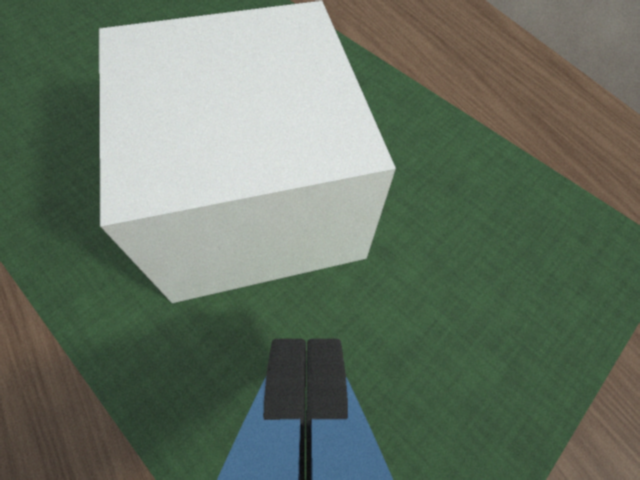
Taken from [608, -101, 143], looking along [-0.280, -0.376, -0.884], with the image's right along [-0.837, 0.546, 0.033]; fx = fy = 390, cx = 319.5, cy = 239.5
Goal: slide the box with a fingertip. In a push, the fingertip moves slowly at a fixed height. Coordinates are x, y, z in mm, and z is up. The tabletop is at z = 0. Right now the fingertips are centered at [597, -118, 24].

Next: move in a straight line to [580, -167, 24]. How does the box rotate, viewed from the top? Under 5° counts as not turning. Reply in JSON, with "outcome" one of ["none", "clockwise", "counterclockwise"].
{"outcome": "none"}

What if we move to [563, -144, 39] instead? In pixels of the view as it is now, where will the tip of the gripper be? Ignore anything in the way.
[355, 222]

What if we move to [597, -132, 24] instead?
[281, 326]

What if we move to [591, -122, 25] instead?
[316, 342]

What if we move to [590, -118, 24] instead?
[325, 354]

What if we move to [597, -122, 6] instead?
[298, 367]
